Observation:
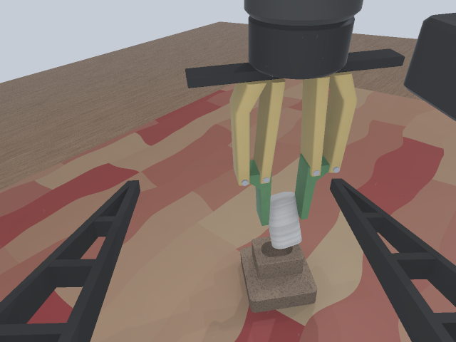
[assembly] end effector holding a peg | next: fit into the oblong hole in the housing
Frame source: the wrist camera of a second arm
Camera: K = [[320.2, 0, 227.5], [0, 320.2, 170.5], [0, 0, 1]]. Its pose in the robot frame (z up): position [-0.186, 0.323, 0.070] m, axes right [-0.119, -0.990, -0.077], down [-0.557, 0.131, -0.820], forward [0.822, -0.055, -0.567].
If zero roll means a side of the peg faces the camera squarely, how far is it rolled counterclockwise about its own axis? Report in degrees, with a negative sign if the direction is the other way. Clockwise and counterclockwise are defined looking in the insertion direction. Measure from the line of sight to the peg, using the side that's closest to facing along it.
23

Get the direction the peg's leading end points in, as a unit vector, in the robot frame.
[-0.35, -0.08, -0.93]
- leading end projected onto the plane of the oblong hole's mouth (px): (286, 247)

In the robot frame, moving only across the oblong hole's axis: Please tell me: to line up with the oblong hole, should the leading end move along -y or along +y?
+y

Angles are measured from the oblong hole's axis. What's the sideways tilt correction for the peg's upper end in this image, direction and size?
Right, 10°

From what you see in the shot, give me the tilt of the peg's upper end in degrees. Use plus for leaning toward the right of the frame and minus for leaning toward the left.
-10°
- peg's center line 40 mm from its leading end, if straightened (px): (288, 206)
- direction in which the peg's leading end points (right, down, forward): [0.19, 0.95, 0.25]
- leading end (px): (286, 242)
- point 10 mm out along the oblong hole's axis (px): (276, 240)
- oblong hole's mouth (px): (276, 248)
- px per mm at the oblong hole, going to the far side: 0.9

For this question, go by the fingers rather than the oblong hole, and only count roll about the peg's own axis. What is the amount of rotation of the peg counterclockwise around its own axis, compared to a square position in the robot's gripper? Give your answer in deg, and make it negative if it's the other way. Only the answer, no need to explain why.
9

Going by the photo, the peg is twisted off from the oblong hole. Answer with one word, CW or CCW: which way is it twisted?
CCW

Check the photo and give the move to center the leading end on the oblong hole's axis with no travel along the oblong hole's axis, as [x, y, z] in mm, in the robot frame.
[0.3, 8.5, 0.0]

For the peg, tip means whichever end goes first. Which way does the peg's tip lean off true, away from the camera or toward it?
Toward
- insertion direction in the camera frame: [0.08, 0.82, 0.57]
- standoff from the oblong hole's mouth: 6.1 mm
